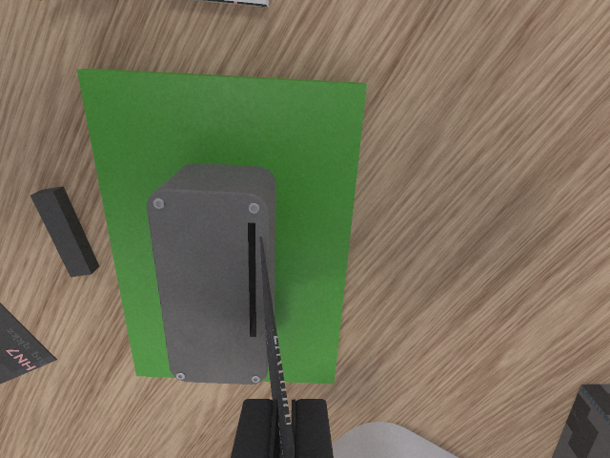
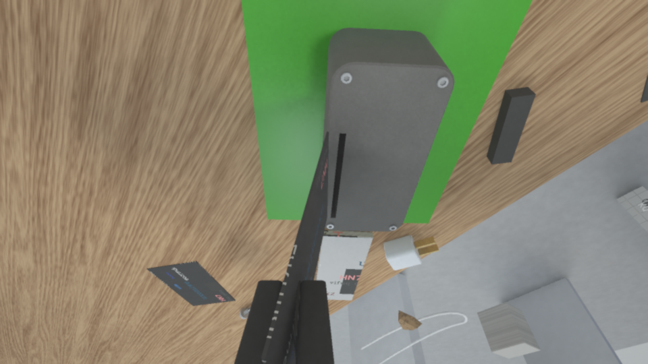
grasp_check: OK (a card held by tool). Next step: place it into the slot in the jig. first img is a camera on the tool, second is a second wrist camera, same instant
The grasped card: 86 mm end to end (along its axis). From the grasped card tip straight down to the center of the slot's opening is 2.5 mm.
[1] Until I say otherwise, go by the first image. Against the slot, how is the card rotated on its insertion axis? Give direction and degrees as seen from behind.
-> Anticlockwise 3°

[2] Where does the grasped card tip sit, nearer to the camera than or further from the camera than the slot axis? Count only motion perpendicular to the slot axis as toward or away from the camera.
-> Further

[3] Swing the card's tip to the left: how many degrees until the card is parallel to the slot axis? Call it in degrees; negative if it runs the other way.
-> -10

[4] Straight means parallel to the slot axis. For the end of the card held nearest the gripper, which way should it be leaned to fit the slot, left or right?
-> left
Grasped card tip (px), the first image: [264, 294]
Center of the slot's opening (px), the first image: [252, 284]
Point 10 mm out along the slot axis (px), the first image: [248, 298]
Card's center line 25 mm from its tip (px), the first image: [269, 335]
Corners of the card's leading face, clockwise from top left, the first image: [259, 239], [262, 239], [268, 342], [265, 342]
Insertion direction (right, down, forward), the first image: [0.01, -0.42, 0.91]
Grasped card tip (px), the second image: [327, 179]
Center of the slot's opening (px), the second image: [337, 181]
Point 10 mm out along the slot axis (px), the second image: [338, 196]
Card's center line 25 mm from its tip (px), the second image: [317, 219]
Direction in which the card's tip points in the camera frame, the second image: [0.17, -0.68, 0.71]
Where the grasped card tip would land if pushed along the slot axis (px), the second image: [327, 175]
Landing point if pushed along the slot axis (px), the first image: [264, 291]
